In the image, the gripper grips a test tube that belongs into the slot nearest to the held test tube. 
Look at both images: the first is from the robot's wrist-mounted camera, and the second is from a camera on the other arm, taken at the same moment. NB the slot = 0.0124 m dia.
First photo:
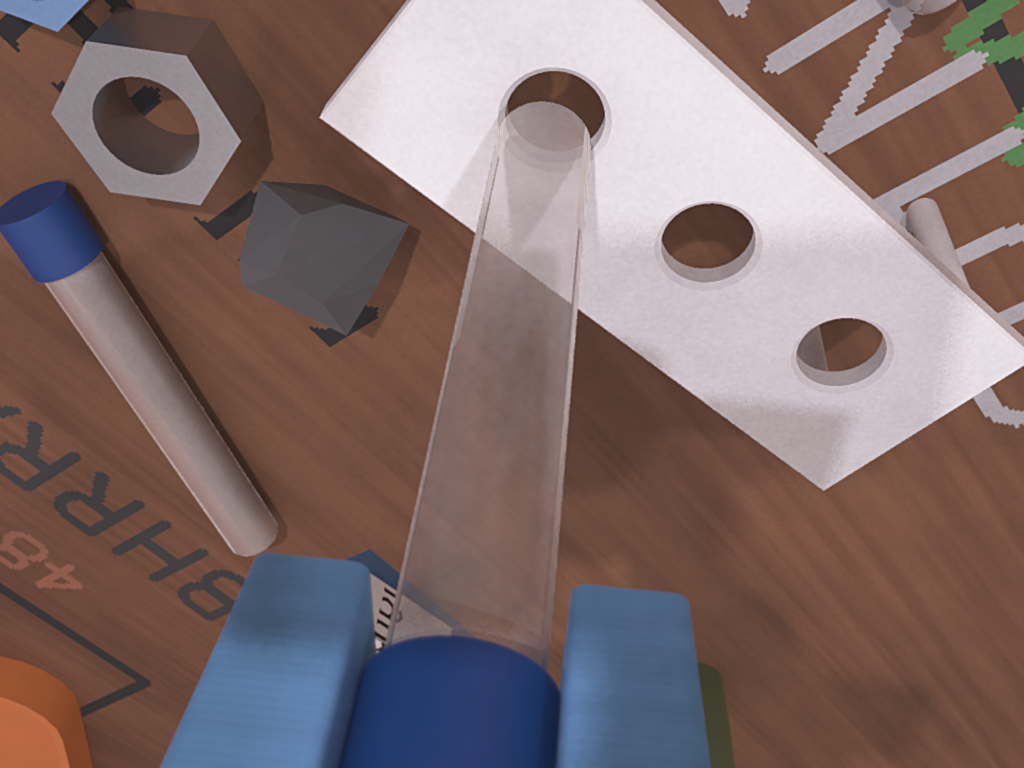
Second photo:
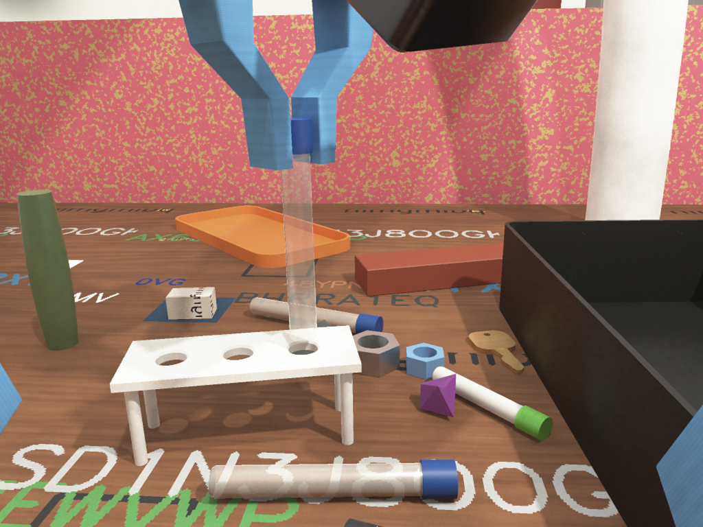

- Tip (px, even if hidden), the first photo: (543, 141)
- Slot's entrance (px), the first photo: (554, 121)
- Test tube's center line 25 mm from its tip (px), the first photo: (526, 259)
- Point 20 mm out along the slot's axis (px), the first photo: (543, 207)
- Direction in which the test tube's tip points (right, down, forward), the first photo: [0.09, -0.66, 0.75]
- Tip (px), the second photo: (303, 337)
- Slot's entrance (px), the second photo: (303, 347)
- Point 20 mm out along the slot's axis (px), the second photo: (300, 303)
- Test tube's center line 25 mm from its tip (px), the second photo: (301, 280)
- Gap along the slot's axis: 4.3 mm
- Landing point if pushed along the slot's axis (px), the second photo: (304, 346)
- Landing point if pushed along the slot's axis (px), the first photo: (546, 124)
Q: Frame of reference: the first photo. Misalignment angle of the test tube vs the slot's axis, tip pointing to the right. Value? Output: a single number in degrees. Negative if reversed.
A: 0
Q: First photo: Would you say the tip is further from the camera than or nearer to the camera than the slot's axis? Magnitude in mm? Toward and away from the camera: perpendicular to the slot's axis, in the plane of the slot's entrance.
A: 0.5 mm further
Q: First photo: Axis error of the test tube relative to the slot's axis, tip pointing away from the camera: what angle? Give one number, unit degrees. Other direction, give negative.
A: 0
